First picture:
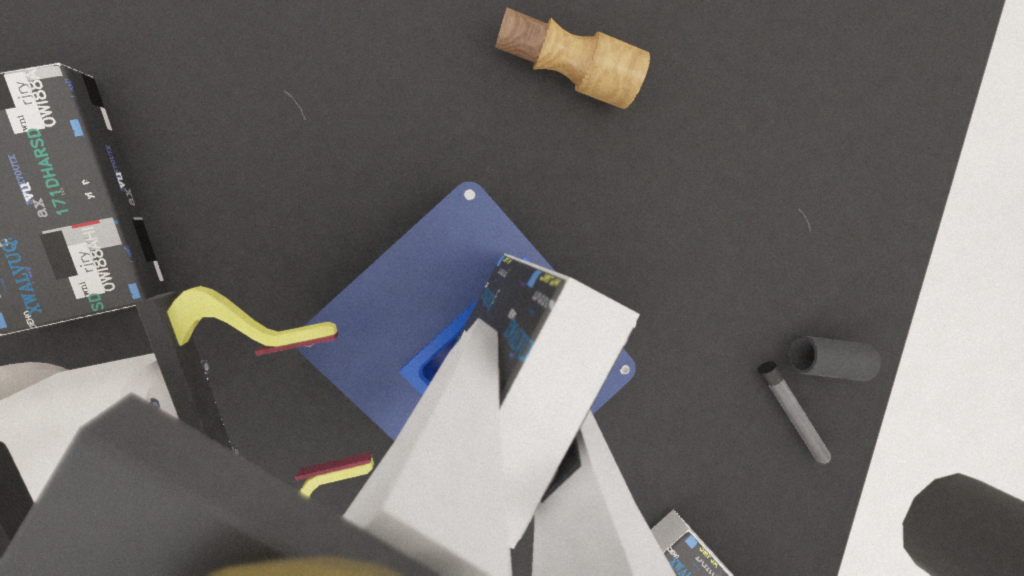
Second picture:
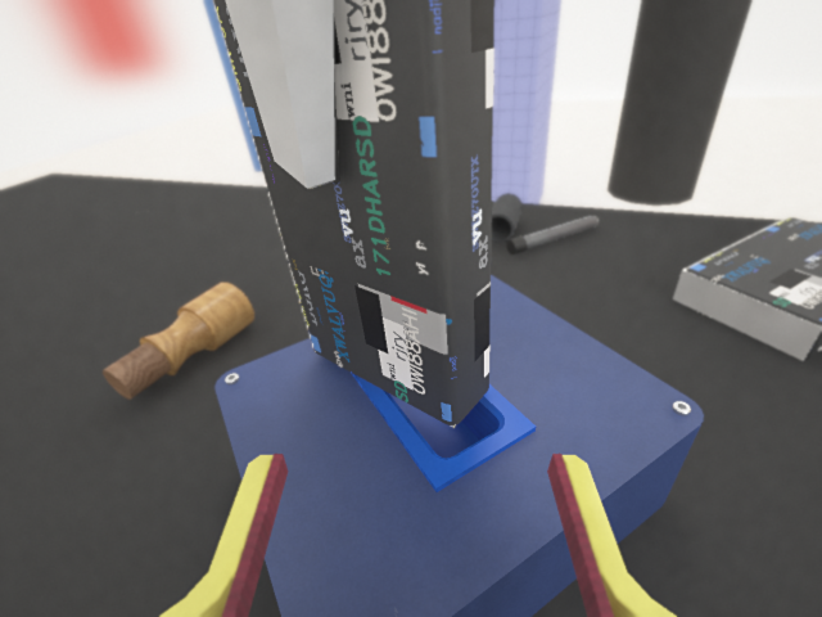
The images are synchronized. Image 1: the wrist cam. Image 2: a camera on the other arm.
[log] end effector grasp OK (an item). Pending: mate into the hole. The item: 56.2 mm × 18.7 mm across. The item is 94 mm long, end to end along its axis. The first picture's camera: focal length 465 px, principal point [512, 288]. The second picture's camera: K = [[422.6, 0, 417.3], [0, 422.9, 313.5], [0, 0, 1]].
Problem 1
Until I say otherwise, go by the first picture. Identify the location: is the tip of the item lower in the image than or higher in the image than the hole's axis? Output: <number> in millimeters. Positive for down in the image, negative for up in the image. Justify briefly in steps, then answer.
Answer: Tip at [490, 325], hole at [487, 340]
Gap along the axis ≈ 0.7 mm
Pushed straight in, it lands at [490, 325]
Its miss has a component of 15.9 px up in the image
Scale that way ≈ 2.43 px/mm
Offset = 15.9 / 2.43 = 6.5 mm
So: -6.5
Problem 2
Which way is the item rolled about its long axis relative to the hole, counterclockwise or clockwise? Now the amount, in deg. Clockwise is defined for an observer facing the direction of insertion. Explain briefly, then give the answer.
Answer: Across its tip, its midline runs from [458, 385] to [522, 264]
Matched to the hole, that would run from [439, 372] to [540, 278]
So it's rolled about 20° counterclockwise
So: counterclockwise, 20°
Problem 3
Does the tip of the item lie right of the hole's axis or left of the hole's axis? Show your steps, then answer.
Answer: Tip at [490, 325], hole at [487, 340]
Gap along the axis ≈ 0.7 mm
Pushed straight in, it lands at [490, 325]
Its miss has a component of 2.6 px right
Scale that way ≈ 2.48 px/mm
Offset = 2.6 / 2.48 = 1.0 mm
So: right
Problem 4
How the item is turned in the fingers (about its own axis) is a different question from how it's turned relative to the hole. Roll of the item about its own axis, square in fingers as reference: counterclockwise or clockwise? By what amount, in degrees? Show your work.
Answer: Across its tip, its midline runs from [458, 385] to [522, 264]
Square in the fingers, that would run from [447, 379] to [532, 270]
So it's rolled about 10° counterclockwise
So: counterclockwise, 10°
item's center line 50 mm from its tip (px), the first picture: [508, 359]
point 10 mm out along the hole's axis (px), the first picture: [489, 347]
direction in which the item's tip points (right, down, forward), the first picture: [-0.15, -0.12, 0.98]
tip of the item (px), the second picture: [395, 369]
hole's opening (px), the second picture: [416, 375]
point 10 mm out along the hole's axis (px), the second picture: [413, 349]
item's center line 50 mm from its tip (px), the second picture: [371, 210]
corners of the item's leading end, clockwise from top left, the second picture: [315, 352], [352, 326], [489, 389], [455, 428]
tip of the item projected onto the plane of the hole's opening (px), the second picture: [395, 371]
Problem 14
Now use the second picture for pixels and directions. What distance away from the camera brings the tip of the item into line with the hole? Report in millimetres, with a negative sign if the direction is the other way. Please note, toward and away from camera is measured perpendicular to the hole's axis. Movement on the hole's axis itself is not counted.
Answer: -2.9
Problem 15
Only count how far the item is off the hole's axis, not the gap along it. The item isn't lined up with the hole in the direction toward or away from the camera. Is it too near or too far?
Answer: Too far
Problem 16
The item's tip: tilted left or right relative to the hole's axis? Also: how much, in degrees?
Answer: 0°
